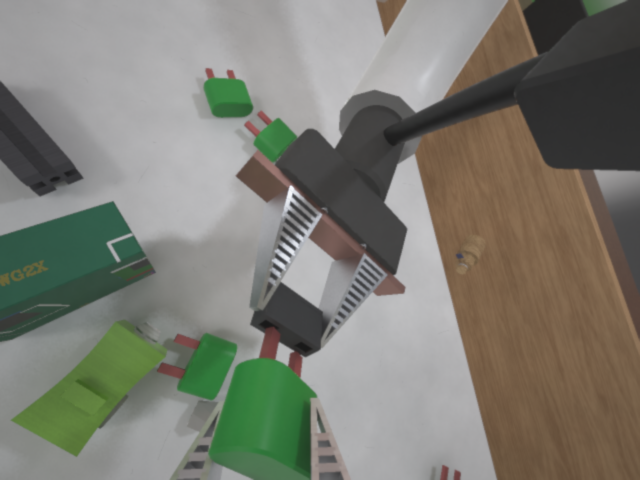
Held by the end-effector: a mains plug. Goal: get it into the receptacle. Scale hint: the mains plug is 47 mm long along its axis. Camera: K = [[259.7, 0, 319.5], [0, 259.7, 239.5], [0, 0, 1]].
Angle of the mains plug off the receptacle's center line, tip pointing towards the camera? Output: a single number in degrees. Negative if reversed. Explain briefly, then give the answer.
Tip at [285, 343]
30 mm back along its center line: [273, 412]
If it were straight, that would be at [273, 411]
The difference has a component of 0.9 px away from the camera
At about 1.08 px/mm, that's 0.9 / 1.08 = 0.8 mm
Its tail end leans asin(0.8 / 30) = 2° that way, so its tip points towards the camera
Answer: 2
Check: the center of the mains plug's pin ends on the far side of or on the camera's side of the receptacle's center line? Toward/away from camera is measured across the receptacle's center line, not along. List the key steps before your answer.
Tip at [285, 343], receptacle at [286, 337]
Gap along the axis ≈ 0.5 mm
Pushed straight in, it lands at [285, 342]
Its miss has a component of 4.7 px away from the camera
Scale that way ≈ 1.21 px/mm
Offset = 4.7 / 1.21 = 3.9 mm
Answer: far side
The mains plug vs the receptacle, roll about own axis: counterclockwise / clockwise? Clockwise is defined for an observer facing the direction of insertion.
clockwise
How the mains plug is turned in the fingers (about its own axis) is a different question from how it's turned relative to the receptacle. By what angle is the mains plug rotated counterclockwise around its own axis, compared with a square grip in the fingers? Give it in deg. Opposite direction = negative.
28
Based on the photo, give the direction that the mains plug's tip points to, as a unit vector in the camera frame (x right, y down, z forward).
[0.05, -0.60, 0.80]
